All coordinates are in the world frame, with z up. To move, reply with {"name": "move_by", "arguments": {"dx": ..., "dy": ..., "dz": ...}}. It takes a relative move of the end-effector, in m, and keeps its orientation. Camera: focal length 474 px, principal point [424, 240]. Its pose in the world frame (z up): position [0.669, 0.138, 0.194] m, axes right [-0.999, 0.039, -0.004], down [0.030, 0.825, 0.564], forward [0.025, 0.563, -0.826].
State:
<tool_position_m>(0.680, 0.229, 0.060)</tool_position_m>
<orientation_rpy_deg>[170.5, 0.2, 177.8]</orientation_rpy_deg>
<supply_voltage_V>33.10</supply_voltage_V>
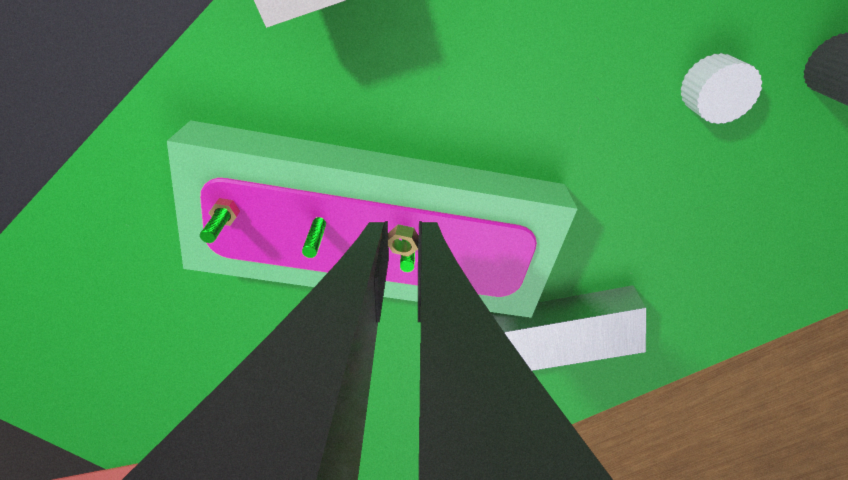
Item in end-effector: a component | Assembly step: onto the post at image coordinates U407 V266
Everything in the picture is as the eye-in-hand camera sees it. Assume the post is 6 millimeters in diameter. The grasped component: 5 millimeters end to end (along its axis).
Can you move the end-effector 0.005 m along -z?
{"name": "move_by", "arguments": {"dx": 0.000, "dy": 0.000, "dz": -0.005}}
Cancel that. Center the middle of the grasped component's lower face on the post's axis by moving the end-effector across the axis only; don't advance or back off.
{"name": "move_by", "arguments": {"dx": 0.001, "dy": 0.023, "dz": 0.000}}
